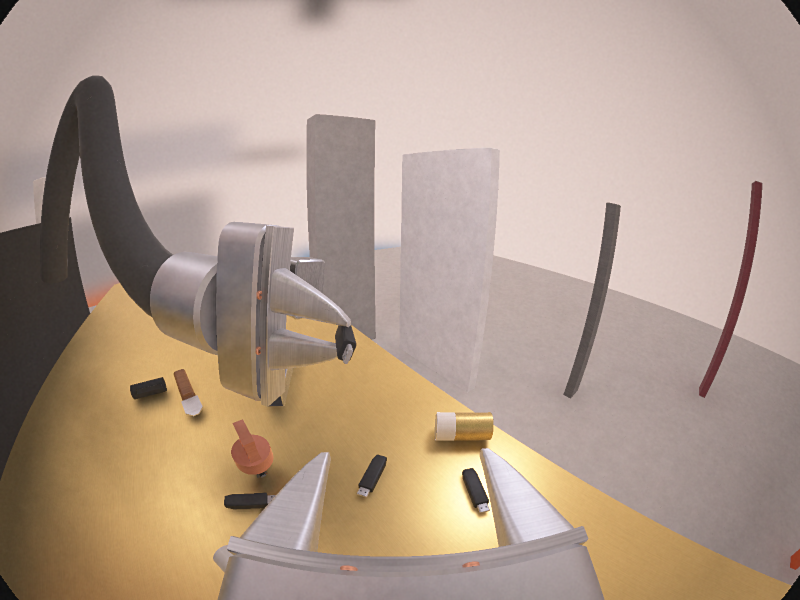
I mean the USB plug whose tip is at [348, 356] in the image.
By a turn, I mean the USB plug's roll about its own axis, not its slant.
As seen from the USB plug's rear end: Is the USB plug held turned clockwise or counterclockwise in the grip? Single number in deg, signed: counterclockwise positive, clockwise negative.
16
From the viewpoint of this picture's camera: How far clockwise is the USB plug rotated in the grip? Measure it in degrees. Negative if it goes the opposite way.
16
